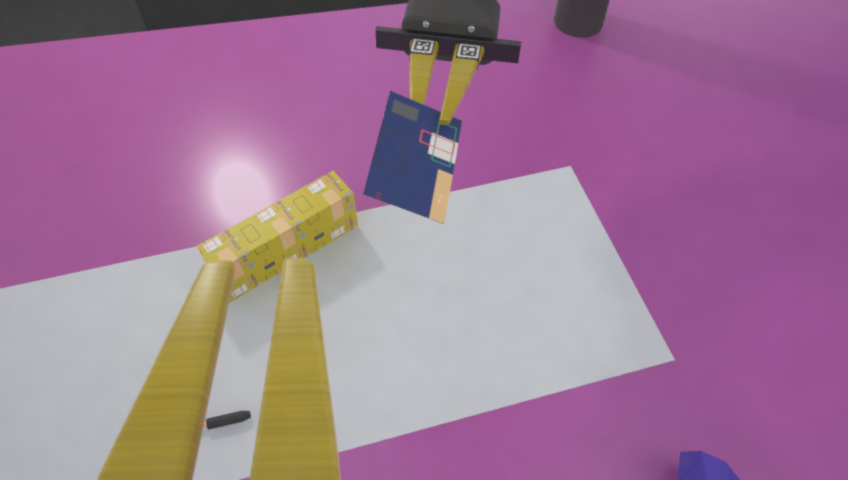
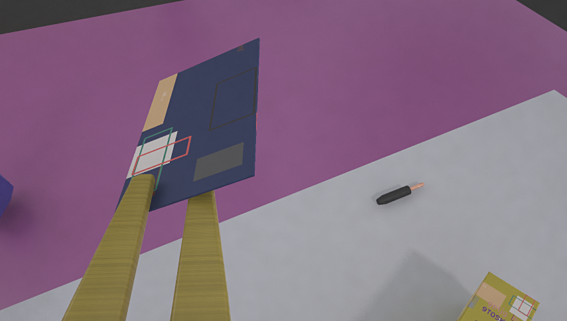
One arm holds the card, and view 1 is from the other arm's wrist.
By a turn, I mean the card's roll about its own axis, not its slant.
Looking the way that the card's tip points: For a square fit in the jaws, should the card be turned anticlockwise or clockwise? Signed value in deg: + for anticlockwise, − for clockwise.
-23
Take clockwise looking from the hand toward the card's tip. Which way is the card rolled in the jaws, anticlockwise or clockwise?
Anticlockwise
